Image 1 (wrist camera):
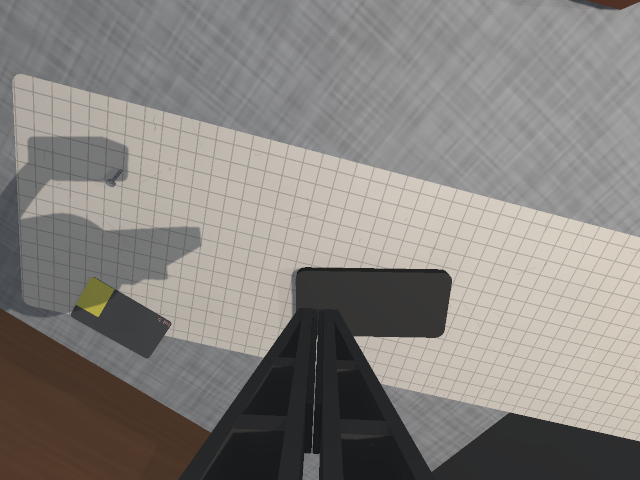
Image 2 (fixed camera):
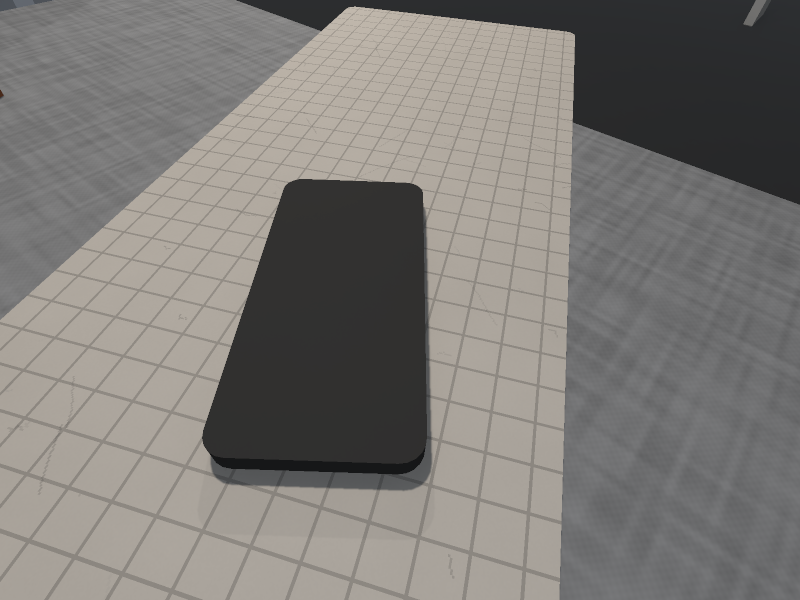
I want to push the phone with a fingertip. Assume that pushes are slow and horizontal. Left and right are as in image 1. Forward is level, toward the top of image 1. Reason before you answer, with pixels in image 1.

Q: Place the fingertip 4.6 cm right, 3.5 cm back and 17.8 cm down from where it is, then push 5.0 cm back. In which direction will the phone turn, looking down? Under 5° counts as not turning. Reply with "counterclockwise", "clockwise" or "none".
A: Center of mass: (371, 303)
Path: (374, 248) to (371, 299)
The line of the push goes through the center of mass.
That leaves almost no lever to turn it.
Answer: none
